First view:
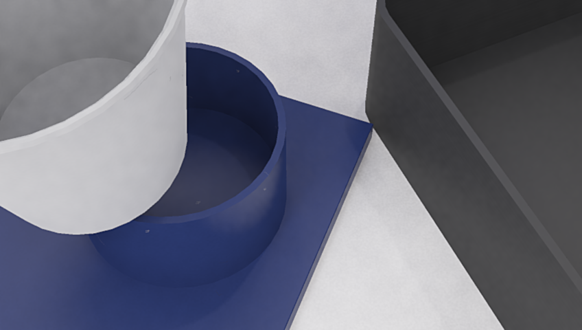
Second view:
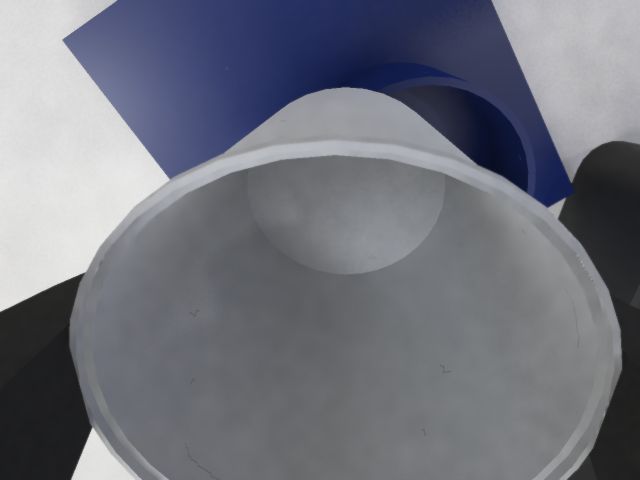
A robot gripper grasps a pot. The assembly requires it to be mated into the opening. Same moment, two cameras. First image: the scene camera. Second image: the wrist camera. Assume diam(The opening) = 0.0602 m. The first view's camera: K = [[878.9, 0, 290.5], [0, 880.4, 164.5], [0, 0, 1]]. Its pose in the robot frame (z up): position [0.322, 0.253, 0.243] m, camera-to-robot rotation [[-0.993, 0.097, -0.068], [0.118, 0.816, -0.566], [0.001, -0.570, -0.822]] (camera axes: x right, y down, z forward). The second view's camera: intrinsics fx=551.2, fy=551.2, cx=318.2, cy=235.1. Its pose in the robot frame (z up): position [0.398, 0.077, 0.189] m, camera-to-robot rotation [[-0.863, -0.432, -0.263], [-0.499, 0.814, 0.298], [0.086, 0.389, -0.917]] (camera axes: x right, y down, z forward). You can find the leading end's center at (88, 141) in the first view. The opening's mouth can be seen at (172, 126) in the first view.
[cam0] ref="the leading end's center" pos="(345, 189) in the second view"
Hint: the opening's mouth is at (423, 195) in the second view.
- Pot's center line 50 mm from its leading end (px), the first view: (29, 39)
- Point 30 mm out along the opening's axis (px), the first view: (159, 54)
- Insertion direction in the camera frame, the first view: [0.00, 0.57, 0.82]
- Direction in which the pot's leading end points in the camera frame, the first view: [0.05, 0.42, 0.91]
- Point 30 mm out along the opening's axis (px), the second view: (457, 236)
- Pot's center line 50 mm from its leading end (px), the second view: (341, 301)
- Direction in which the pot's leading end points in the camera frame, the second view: [0.06, -0.48, 0.87]
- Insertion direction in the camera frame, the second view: [-0.09, -0.39, 0.92]
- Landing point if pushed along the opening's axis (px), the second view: (342, 182)
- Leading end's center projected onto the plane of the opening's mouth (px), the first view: (93, 155)
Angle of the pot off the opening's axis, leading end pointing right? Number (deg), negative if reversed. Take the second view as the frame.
+8
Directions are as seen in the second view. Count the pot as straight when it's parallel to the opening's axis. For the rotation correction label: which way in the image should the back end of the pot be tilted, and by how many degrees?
Right, 8°
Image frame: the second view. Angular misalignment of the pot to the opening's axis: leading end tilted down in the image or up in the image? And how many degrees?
Up, 6 degrees
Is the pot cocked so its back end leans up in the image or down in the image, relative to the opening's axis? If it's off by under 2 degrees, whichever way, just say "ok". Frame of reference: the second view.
Down
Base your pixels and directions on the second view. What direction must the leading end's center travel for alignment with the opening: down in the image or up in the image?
Down
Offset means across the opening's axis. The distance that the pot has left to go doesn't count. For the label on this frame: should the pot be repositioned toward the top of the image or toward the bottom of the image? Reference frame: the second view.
Bottom
